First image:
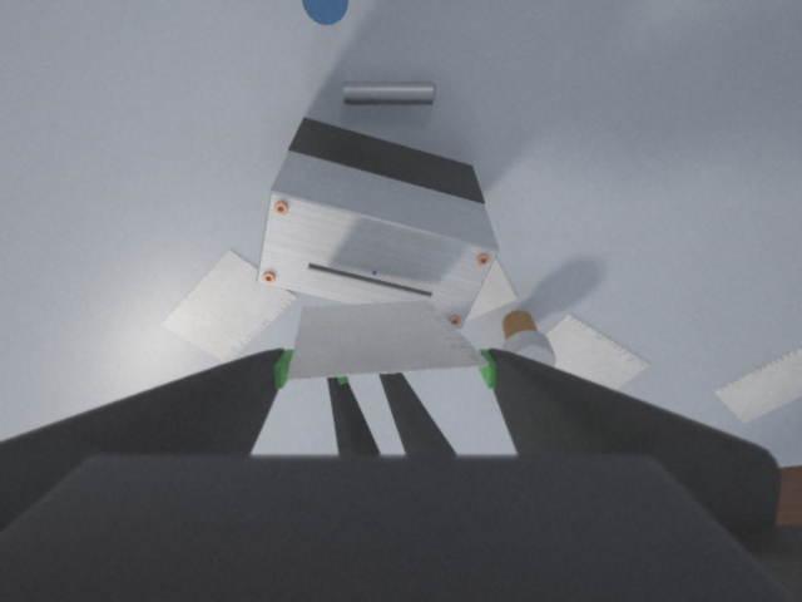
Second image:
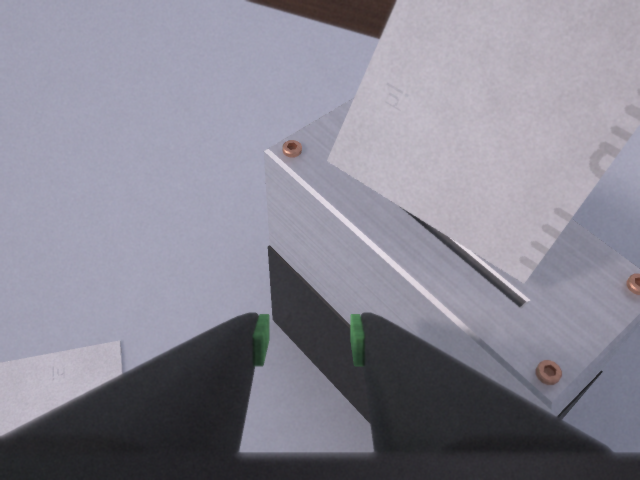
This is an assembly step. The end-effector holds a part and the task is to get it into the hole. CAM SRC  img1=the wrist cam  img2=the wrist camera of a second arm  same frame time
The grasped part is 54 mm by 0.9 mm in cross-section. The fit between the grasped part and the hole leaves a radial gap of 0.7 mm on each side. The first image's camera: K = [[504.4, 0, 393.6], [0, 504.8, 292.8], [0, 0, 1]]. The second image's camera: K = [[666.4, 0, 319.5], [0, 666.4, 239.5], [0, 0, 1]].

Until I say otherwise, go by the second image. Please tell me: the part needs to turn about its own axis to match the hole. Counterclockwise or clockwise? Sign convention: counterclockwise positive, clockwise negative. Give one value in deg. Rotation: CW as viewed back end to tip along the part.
-16
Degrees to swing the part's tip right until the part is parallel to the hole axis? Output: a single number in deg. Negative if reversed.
14
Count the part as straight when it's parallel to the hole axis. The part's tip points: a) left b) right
a
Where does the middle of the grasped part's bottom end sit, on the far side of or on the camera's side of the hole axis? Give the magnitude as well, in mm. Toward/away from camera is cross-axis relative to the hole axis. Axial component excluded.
5.2 mm to the camera's side
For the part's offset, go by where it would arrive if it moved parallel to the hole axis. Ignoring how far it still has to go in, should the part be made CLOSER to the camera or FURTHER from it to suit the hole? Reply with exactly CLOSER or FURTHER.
FURTHER
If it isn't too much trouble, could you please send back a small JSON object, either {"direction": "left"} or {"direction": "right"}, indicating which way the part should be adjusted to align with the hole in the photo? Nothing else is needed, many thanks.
{"direction": "right"}
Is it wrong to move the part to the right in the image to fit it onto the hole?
No
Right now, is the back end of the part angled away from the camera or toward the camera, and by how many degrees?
Away from the camera, 22 degrees
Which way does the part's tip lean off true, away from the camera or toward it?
Toward
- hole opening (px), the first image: (371, 281)
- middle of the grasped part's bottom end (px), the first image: (366, 304)
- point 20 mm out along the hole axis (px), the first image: (370, 309)
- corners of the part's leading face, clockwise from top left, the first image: (306, 306), (425, 300), (425, 302), (306, 308)
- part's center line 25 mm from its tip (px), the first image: (371, 318)
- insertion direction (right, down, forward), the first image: [0.00, -0.58, 0.81]
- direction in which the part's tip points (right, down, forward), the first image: [-0.13, -0.19, 0.97]
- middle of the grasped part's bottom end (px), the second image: (422, 219)
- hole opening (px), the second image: (435, 229)
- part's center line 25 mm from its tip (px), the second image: (473, 129)
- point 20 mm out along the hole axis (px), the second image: (450, 175)
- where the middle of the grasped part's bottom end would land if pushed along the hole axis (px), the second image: (416, 242)
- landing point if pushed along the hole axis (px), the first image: (367, 292)
